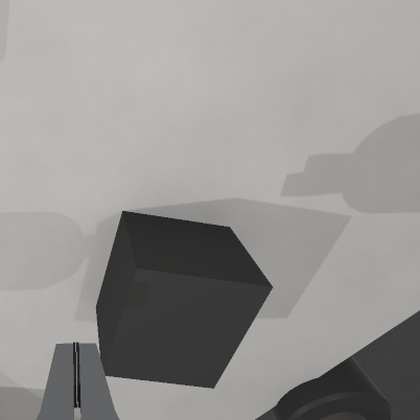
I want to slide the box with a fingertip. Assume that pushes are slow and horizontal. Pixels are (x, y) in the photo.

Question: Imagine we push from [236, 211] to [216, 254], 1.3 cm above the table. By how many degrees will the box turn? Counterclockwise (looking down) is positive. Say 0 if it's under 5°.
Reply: -8
